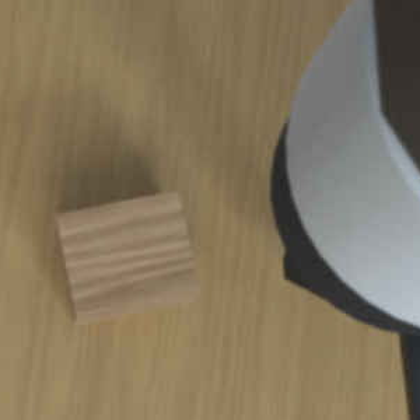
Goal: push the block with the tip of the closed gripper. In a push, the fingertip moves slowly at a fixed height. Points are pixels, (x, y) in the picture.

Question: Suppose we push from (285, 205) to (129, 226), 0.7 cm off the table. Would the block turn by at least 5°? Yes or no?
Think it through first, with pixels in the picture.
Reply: In the picture, it goes mostly left.
The center of mass is at (125, 259). Projected to the push's height, it's at (123, 263).
The push's line passes above the center of mass.
Pushing left, above the center of mass, turns it counterclockwise.
Answer: Yes
